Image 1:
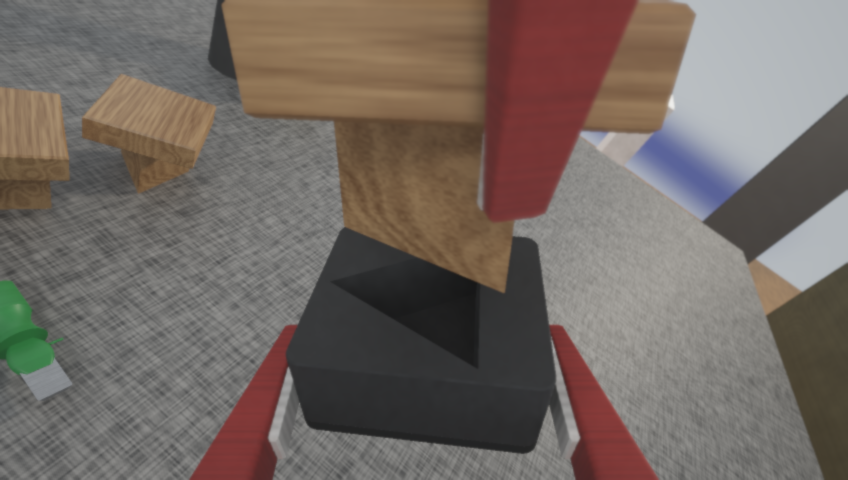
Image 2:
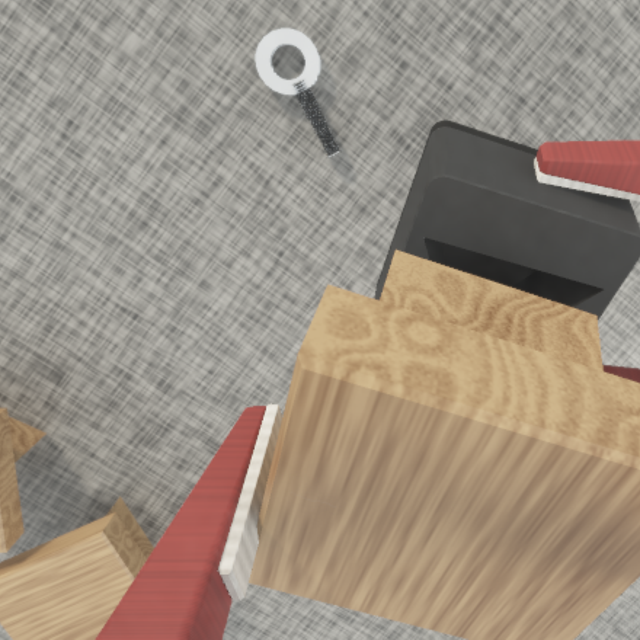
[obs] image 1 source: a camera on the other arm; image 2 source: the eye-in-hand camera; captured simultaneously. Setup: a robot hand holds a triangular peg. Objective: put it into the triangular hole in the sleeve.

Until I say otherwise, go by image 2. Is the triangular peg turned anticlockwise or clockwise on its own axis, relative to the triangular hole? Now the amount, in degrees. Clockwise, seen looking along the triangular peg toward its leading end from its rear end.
1° anticlockwise
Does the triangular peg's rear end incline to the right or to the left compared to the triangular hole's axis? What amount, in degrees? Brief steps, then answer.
Leading end at (477, 326)
30 mm back along its center line: (464, 440)
If it were straight, that would be at (481, 445)
The difference has a component of 16.4 px to the left
At about 5.83 px/mm, that's 16.4 / 5.83 = 2.8 mm
Its rear end leans asin(2.8 / 30) = 5° that way, so its leading end points to the right
Final answer: 5° left
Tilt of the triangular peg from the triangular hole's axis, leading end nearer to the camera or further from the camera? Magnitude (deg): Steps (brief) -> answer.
Leading end at (477, 326)
30 mm back along its center line: (464, 440)
If it were straight, that would be at (481, 445)
The difference has a component of 4.0 px nearer to the camera
At about 3.63 px/mm, that's 4.0 / 3.63 = 1.1 mm
Its rear end leans asin(1.1 / 30) = 2° that way, so its leading end points further from the camera
Final answer: 2° further
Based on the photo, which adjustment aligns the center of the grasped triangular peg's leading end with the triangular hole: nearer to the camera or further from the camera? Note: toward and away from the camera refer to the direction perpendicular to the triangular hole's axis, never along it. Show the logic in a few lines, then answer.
Image 2: leading end at (477, 326), triangular hole at (496, 304)
Image 1: leading end at (446, 232), triangular hole at (428, 289)
Let g be the gap along the axis, d the offset away from image 2's camera, and s the offset to the right in image 2
s ≈ -4.3 mm
In image 2 it looks 4.3 mm out along the axis: 0.65 g + 0.76 d + 0.02 s = 4.3
In image 1 it looks 13.4 mm out along the axis: 0.71 g - 0.21 d - 0.67 s = 13.4
Solving: g = 13.2 mm, d = -5.5 mm
Final answer: Further
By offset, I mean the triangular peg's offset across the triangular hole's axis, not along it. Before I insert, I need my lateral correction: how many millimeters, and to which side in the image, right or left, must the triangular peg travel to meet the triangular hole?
4.3 mm, right
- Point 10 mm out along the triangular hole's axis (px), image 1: (429, 258)
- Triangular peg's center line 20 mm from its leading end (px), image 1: (450, 150)
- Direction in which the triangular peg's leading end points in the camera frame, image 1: [-0.01, 0.85, 0.53]
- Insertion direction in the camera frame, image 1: [0.00, 0.79, 0.61]
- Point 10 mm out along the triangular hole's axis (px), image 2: (498, 334)
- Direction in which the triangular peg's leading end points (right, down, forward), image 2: [0.10, -0.61, 0.79]
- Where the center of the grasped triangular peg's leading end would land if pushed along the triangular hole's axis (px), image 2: (476, 286)
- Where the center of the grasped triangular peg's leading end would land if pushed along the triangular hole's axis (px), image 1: (444, 274)
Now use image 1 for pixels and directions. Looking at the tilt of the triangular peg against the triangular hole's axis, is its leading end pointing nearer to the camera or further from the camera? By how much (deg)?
6° nearer
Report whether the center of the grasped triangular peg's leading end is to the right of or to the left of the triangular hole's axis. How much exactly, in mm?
3.8 mm right
